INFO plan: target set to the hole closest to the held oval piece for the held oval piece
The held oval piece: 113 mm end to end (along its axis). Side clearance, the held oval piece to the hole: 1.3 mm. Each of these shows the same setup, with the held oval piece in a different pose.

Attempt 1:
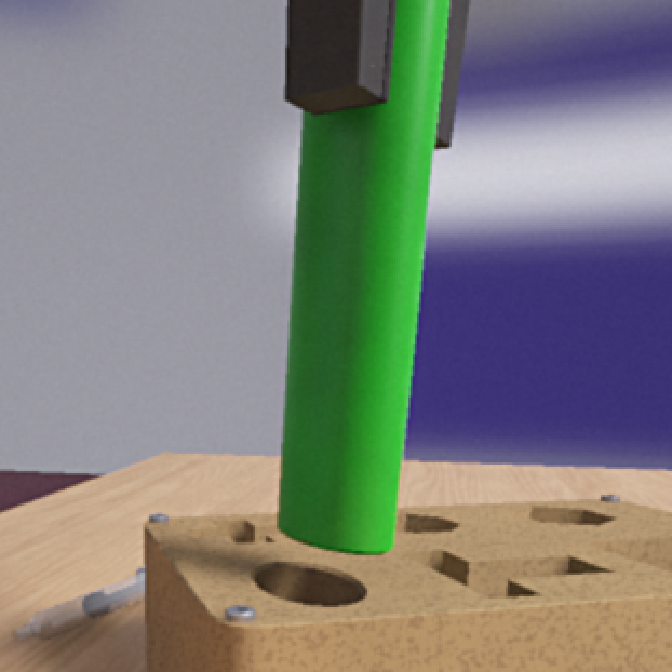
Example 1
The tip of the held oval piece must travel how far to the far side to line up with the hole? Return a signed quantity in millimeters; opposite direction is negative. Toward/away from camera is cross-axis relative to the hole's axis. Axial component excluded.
-2
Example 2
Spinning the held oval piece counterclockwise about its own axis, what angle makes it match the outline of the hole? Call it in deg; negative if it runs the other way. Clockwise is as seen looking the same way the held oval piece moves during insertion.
-19
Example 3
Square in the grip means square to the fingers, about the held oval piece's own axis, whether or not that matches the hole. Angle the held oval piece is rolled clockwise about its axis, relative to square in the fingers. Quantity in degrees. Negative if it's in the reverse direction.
22
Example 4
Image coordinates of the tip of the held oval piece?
[331, 539]

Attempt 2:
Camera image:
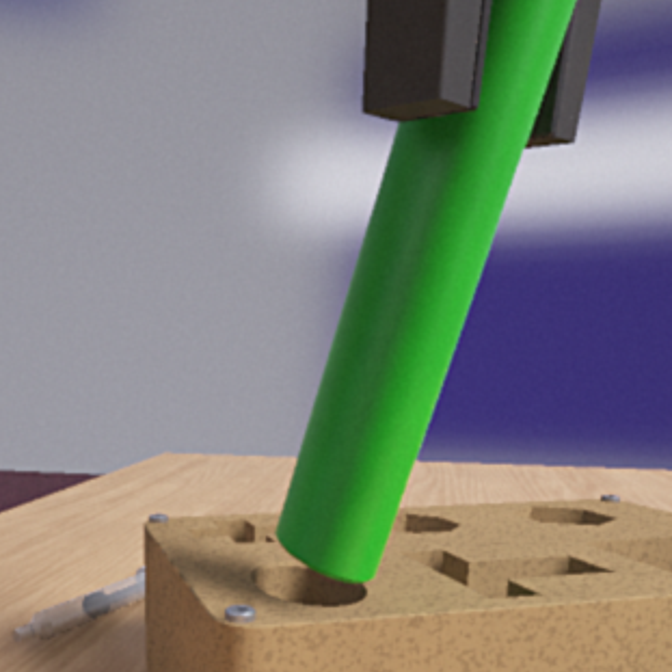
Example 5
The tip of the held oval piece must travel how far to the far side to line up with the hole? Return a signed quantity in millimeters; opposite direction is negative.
10
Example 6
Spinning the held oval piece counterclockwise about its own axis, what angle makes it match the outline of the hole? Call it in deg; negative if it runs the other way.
0
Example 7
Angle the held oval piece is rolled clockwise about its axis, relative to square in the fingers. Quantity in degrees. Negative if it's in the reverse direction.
31
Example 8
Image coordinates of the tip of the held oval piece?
[321, 556]

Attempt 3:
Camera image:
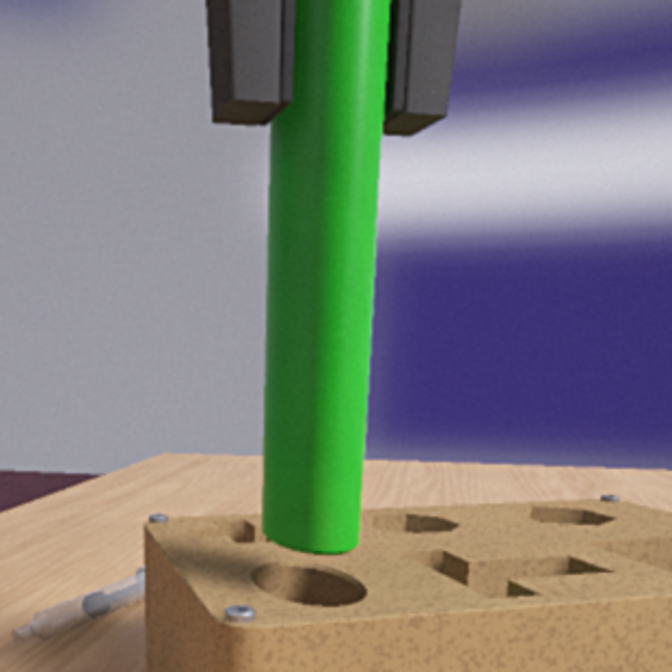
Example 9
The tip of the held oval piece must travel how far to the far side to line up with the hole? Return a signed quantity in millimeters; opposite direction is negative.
0
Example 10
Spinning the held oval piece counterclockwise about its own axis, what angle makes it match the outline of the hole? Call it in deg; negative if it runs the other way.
0
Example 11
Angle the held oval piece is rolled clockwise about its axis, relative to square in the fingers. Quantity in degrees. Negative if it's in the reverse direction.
0
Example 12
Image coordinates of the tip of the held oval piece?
[308, 539]
